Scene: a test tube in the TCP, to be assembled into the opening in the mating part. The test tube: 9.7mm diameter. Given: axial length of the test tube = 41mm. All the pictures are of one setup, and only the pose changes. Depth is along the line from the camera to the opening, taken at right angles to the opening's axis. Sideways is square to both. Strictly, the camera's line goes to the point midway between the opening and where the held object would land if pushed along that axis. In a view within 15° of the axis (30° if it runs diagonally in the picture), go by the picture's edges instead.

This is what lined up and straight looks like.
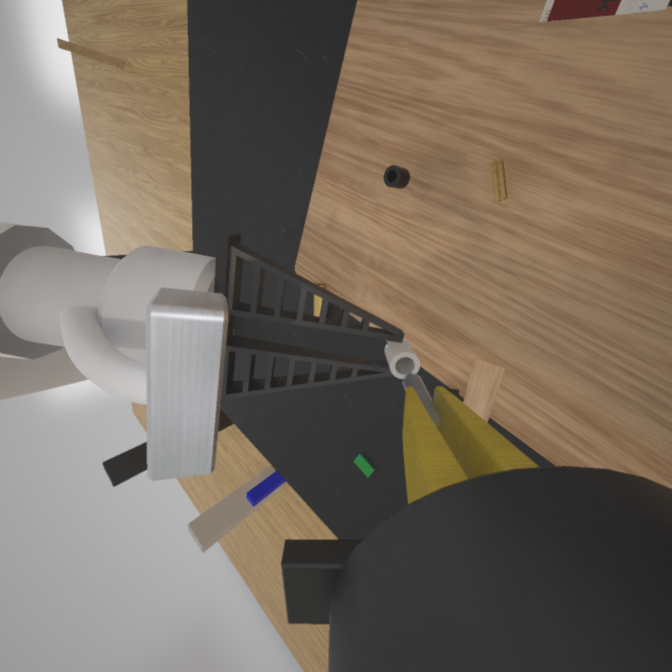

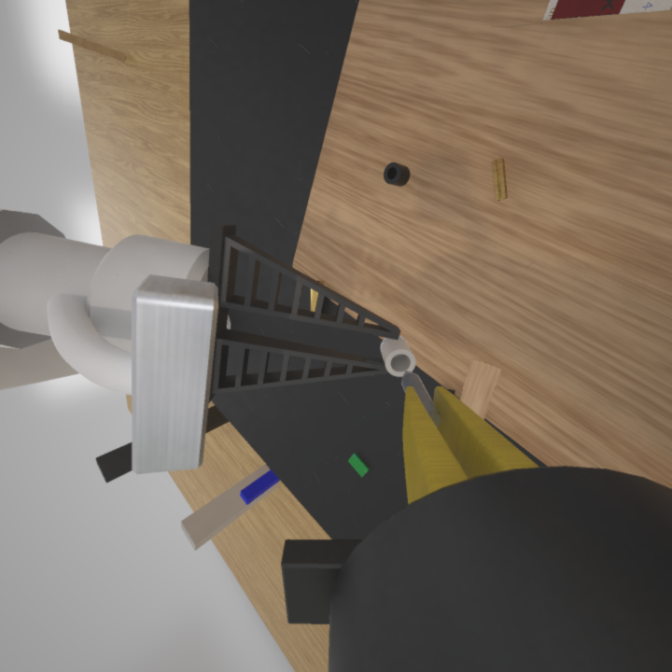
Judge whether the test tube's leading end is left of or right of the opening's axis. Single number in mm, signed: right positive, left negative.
+0.9
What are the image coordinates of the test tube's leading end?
(406, 372)
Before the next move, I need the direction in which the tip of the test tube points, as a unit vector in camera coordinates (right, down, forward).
[-0.02, -0.38, 0.92]

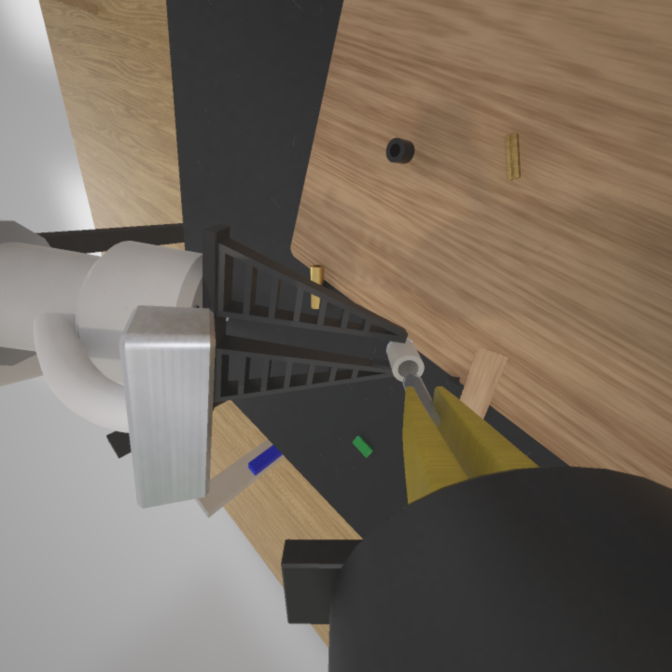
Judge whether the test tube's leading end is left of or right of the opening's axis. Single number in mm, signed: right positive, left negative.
-0.8
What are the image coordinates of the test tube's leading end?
(408, 373)
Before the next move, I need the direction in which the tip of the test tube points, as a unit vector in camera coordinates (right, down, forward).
[0.02, -0.35, 0.94]

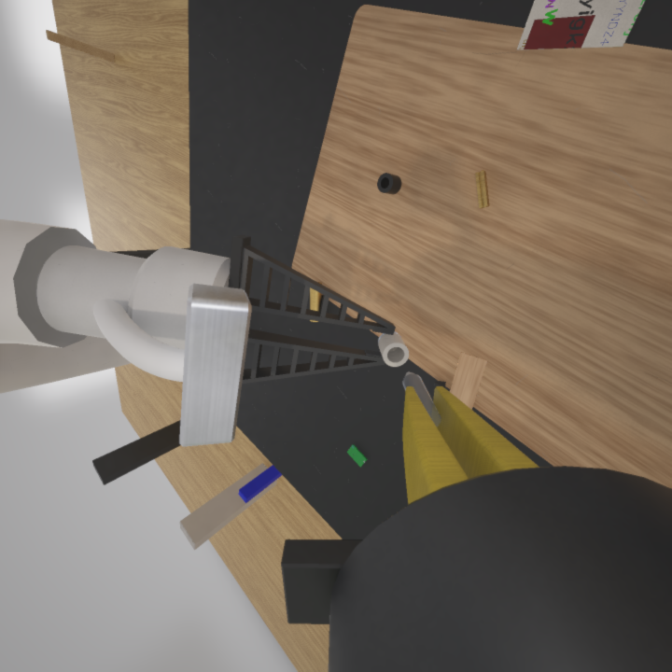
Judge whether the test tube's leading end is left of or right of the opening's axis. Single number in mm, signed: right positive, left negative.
+1.9
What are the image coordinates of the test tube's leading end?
(408, 373)
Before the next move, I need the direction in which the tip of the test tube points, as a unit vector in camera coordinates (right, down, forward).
[0.02, -0.35, 0.94]

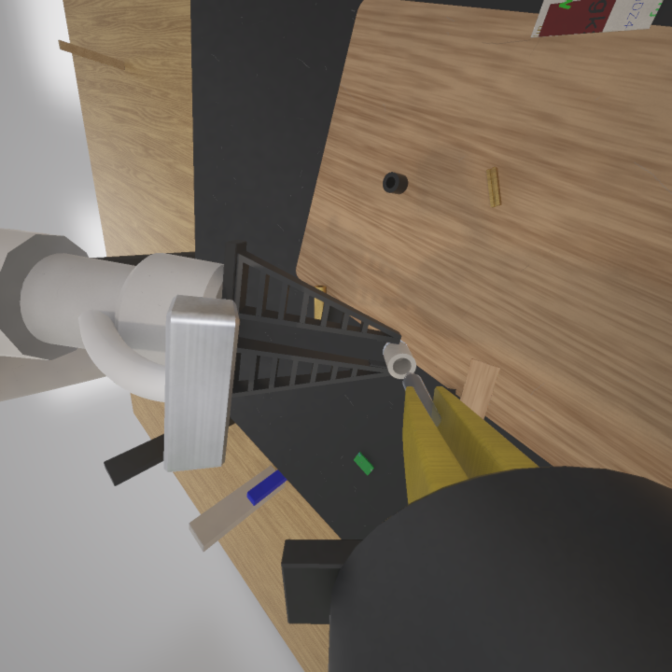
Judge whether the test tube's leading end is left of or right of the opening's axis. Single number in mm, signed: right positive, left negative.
+1.7
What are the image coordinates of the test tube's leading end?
(408, 373)
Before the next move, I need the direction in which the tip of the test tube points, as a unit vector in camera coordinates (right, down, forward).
[0.02, -0.35, 0.94]

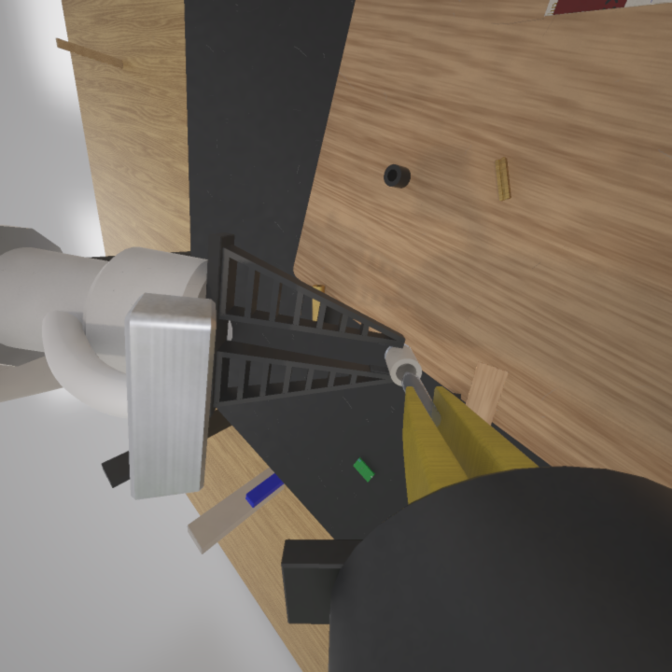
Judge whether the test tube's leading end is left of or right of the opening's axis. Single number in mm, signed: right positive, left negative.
+0.1
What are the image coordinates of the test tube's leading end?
(406, 373)
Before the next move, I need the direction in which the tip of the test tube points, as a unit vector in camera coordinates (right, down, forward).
[-0.01, -0.35, 0.93]

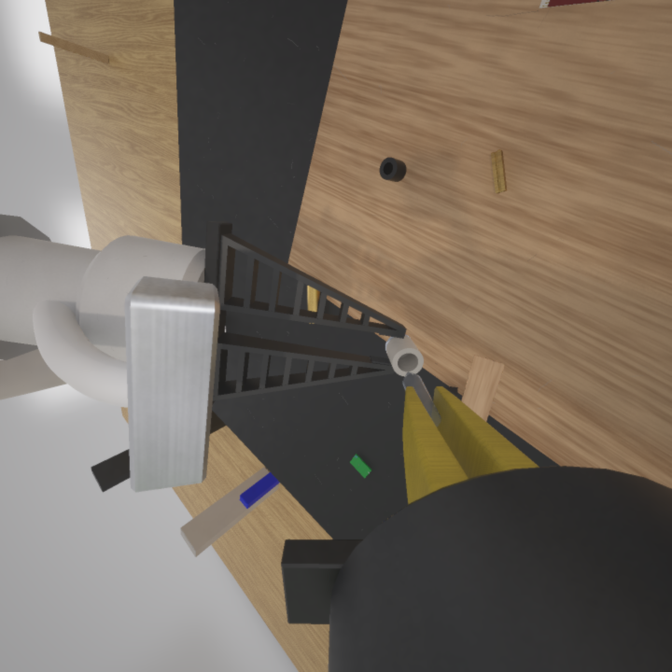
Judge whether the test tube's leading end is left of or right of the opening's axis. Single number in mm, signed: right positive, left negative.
-2.5
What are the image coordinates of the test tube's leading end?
(408, 373)
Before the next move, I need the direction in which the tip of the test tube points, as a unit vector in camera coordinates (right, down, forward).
[0.02, -0.35, 0.94]

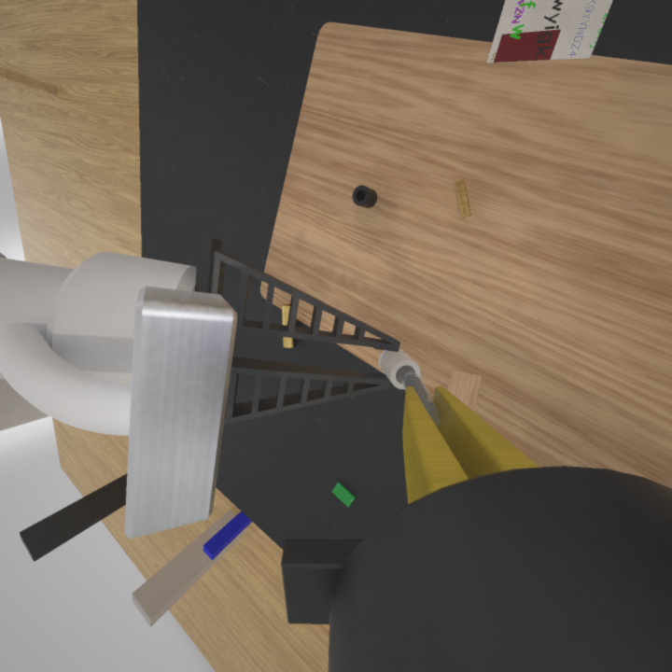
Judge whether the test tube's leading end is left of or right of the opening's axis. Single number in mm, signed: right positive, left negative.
+1.5
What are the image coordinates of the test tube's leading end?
(408, 373)
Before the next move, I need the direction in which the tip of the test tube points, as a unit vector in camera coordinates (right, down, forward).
[0.02, -0.35, 0.94]
